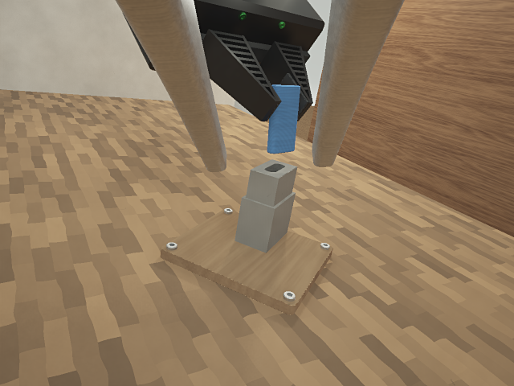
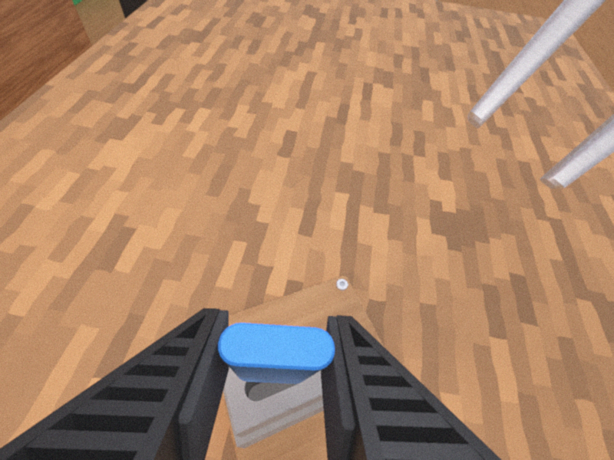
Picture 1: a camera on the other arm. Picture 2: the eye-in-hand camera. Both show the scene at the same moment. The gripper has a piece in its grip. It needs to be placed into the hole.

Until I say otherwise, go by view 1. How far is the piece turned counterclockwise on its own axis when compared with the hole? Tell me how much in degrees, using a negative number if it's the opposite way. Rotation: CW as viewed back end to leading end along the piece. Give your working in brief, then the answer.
Across its leading end, its midline runs from (269, 153) to (291, 150)
Matched to the hole, that would run from (274, 154) to (286, 149)
So it's rolled about 24° clockwise
Final answer: -24

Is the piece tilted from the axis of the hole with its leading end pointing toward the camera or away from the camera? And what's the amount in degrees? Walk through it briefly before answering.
If it were straight, the piece would be seen about 75° from end-on
It's seen about 78° from end-on
Its back end leans 78 - 75 = 3° away from the camera, so its leading end points toward the camera
Final answer: toward, 3°

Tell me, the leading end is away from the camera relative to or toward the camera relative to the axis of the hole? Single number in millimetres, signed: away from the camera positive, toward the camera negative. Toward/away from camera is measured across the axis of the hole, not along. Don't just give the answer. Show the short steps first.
Leading end at (280, 151), hole at (275, 167)
Gap along the axis ≈ 11.3 mm
Pushed straight in, it lands at (277, 167)
Its miss has a component of 0.4 px away from the camera
Scale that way ≈ 0.44 px/mm
Offset = 0.4 / 0.44 = 0.9 mm
Final answer: 0.9

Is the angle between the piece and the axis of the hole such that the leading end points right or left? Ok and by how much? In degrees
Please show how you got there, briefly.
Leading end at (280, 151)
30 mm back along its center line: (284, 104)
If it were straight, that would be at (289, 105)
The difference has a component of 5.1 px left
At about 1.6 px/mm, that's 5.1 / 1.6 = 3.2 mm
Its back end leans asin(3.2 / 30) = 6° that way, so its leading end points right
Final answer: right, 6°
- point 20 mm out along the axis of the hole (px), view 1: (280, 138)
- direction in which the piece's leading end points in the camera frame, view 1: [-0.06, 0.95, 0.31]
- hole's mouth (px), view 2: (277, 378)
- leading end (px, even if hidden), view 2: (272, 368)
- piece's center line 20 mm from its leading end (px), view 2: (274, 360)
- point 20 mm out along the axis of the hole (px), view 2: (278, 364)
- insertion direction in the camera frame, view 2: [-0.08, 0.58, 0.81]
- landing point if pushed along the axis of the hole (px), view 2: (272, 376)

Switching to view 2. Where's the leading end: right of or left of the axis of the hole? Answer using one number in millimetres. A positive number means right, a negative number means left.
-1.8

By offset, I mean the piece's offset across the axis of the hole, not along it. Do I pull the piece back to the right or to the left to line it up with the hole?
right

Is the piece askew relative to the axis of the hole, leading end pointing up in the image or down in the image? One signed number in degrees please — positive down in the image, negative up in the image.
-6

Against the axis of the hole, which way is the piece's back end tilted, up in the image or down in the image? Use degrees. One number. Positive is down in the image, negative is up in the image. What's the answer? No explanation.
6
